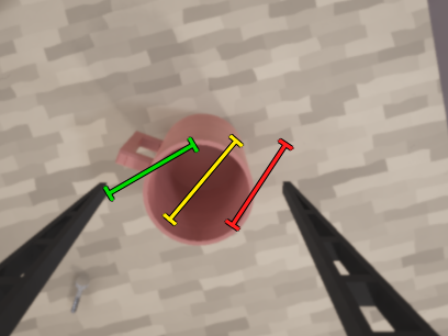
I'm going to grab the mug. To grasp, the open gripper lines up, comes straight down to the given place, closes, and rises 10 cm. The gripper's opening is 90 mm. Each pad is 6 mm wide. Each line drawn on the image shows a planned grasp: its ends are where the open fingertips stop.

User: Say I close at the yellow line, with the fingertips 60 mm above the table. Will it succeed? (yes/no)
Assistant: yes
